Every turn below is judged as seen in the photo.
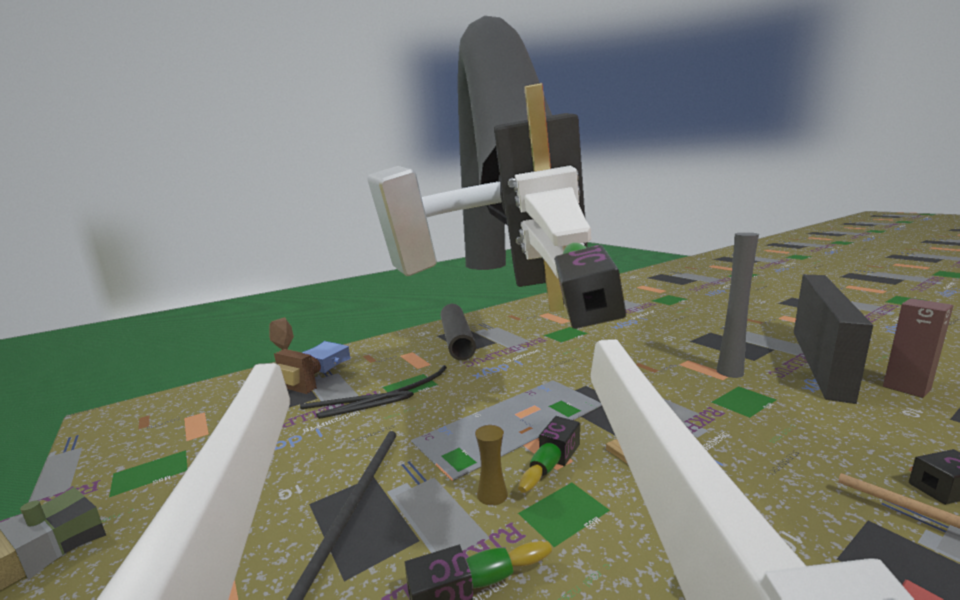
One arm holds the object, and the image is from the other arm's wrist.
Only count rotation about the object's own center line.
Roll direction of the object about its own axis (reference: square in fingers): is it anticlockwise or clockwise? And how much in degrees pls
Anticlockwise, 6°
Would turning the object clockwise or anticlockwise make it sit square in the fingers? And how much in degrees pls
Clockwise, 6°
